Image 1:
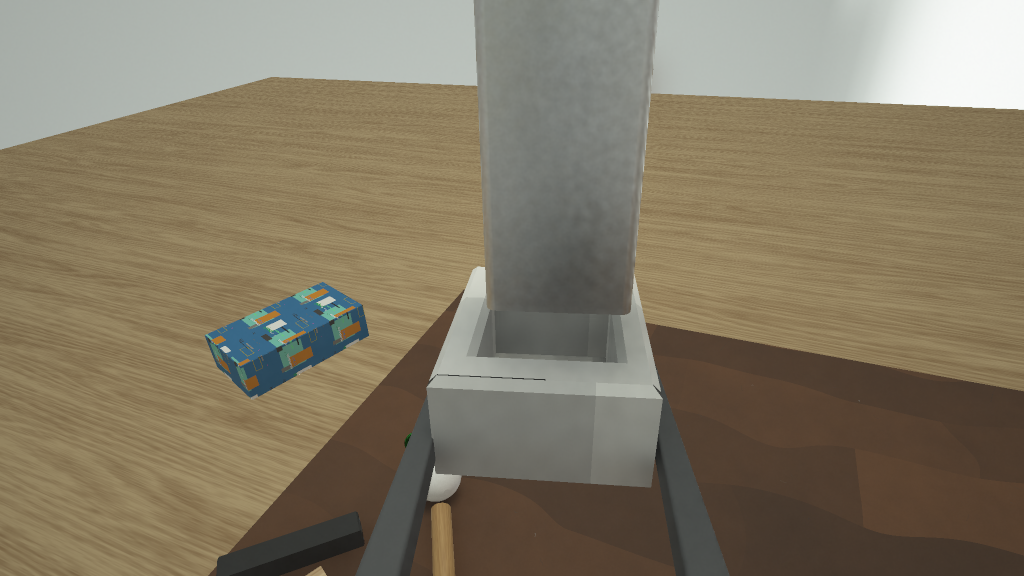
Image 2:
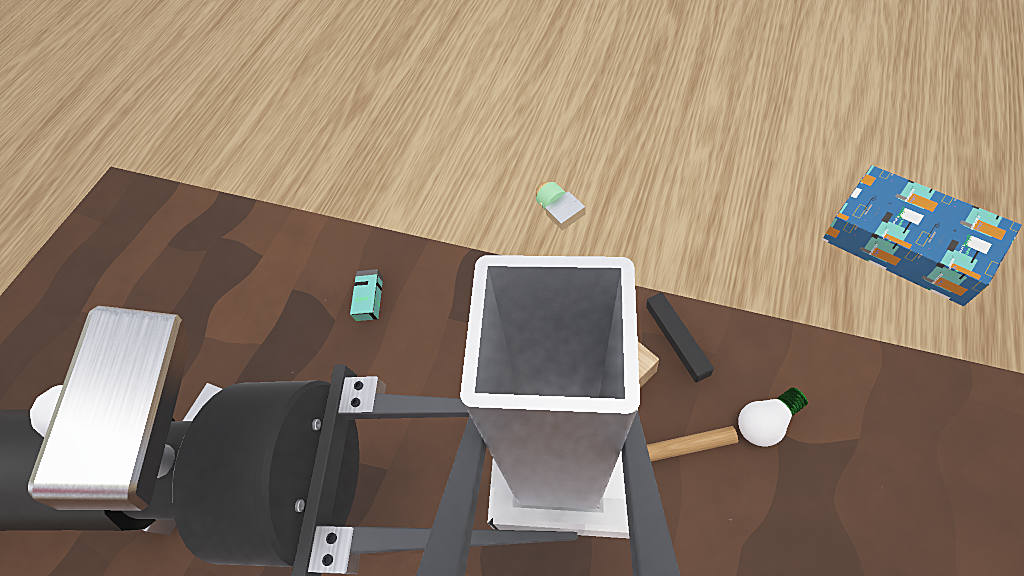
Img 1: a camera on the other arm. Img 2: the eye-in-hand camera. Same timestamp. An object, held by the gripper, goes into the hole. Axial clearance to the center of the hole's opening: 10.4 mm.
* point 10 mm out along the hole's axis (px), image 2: (558, 457)
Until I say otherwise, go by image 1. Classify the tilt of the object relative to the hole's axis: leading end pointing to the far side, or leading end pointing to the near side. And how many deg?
0.6° to the far side
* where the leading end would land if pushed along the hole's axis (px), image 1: (558, 320)
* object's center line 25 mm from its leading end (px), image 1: (562, 173)
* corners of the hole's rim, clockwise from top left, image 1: (493, 289), (610, 292), (618, 358), (475, 352)
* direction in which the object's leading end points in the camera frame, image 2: [0.09, 0.47, 0.88]
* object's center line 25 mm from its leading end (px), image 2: (557, 448)
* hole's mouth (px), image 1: (549, 319)
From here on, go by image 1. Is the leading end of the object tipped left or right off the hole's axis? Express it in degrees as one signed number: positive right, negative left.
0.0
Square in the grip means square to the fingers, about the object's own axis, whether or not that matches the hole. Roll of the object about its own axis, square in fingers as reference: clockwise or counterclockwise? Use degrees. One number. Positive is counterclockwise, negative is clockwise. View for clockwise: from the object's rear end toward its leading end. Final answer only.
0.0
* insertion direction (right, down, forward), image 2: [0.08, 0.47, 0.88]
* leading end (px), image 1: (559, 280)
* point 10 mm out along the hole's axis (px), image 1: (549, 282)
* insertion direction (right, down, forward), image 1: [0.02, 0.89, 0.45]
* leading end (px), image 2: (558, 463)
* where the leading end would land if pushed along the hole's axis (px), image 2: (558, 469)
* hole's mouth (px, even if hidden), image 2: (558, 463)
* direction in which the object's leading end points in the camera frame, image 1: [0.02, 0.89, 0.46]
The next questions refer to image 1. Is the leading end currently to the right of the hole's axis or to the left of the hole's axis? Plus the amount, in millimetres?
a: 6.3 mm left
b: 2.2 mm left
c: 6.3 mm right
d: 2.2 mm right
d
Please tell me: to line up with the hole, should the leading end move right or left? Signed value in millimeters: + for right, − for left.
-2.2
